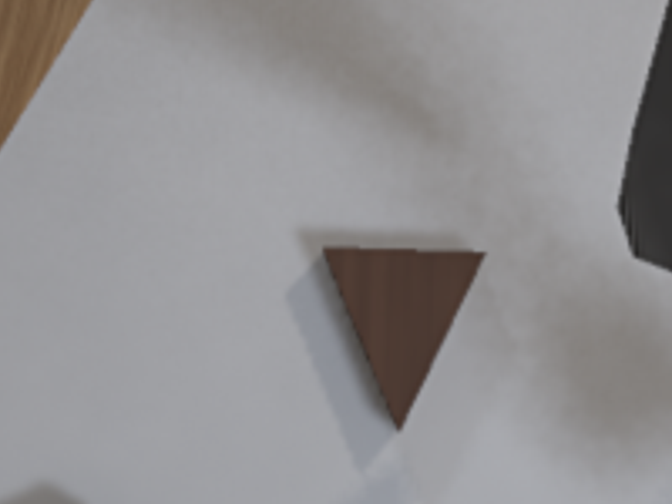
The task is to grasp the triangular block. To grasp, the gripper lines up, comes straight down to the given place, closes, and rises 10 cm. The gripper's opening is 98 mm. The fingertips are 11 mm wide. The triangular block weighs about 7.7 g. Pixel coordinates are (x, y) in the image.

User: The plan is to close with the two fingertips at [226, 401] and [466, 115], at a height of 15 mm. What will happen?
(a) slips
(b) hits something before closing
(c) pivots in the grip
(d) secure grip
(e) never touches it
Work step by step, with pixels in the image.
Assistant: Way in: clear.
Between the pads: nothing. They close 3 mm short of it.
Answer: e
